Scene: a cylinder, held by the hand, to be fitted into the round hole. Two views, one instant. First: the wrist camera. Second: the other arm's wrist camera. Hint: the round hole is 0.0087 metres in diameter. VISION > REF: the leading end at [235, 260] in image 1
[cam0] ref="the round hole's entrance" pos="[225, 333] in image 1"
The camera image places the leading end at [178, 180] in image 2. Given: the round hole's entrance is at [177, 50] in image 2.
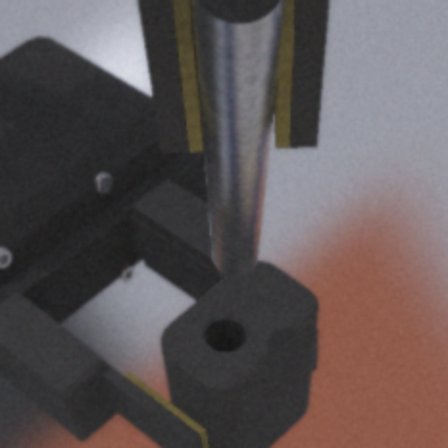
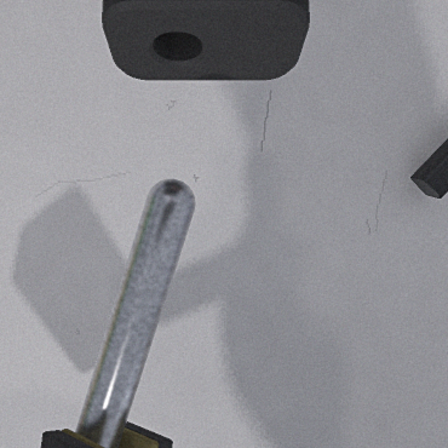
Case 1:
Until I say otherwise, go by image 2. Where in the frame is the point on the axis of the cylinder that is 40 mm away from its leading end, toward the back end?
[111, 392]

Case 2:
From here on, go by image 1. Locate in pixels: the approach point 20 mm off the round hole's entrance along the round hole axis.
[221, 260]

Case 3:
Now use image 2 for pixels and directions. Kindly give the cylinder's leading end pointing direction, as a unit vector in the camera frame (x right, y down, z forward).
[0.31, -0.94, -0.14]

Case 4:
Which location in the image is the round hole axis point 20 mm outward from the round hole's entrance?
[176, 159]

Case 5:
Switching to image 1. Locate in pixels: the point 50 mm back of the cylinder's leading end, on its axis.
[237, 116]

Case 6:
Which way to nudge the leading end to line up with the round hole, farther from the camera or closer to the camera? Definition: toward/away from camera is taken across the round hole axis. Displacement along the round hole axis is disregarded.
Farther

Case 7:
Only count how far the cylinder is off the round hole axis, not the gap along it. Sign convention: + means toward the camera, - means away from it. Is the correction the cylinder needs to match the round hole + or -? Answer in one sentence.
The correction is -.

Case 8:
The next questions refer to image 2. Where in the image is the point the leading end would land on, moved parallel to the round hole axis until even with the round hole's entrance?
[179, 62]

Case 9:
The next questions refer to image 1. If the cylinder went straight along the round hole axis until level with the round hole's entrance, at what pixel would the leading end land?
[238, 342]

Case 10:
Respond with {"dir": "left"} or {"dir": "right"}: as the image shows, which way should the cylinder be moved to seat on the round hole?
{"dir": "left"}

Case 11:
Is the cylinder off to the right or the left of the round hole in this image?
The right

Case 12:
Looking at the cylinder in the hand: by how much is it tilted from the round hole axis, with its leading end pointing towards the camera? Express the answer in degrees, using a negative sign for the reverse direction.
-27

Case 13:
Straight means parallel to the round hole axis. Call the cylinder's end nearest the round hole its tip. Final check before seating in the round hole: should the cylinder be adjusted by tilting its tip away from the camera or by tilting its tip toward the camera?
It should be adjusted by tilting its tip 27° toward the camera.

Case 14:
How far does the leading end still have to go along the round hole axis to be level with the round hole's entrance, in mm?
22.2 mm

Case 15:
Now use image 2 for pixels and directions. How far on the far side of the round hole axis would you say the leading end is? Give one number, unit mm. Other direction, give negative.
3.5

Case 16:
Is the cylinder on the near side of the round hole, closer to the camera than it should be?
No
